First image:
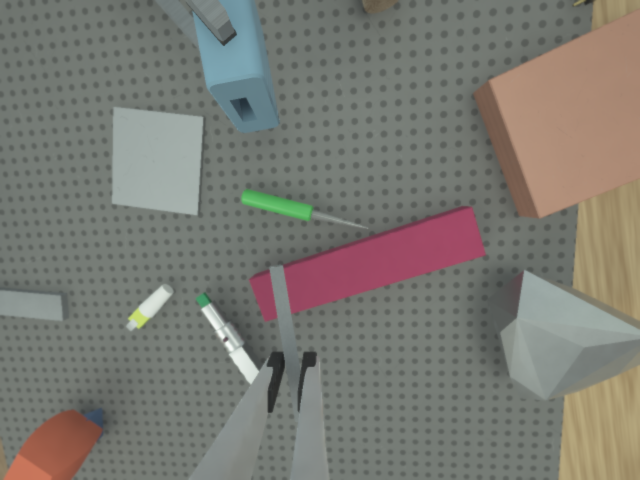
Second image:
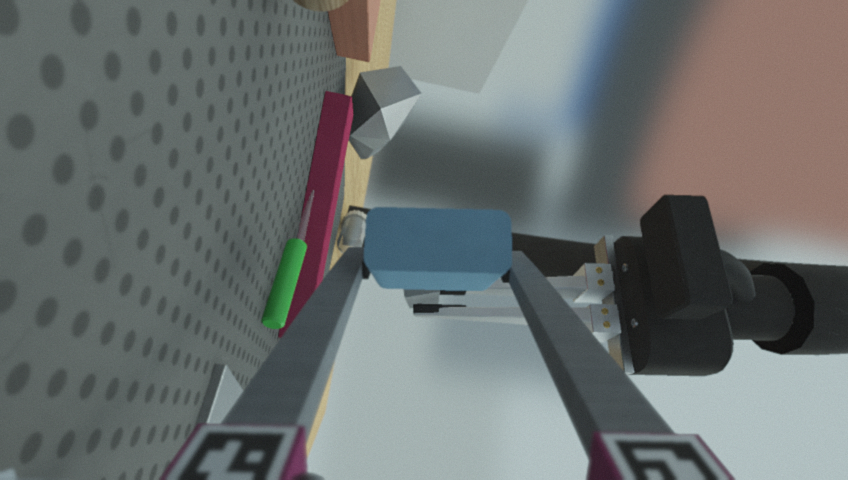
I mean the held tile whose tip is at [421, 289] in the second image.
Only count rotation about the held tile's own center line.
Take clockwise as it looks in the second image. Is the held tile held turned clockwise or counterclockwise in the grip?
counterclockwise

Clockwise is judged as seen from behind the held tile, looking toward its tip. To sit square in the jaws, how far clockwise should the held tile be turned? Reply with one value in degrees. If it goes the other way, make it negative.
-10

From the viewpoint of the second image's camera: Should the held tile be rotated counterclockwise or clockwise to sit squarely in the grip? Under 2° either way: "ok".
clockwise

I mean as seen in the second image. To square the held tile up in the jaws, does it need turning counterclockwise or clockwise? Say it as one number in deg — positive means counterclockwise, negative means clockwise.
-10
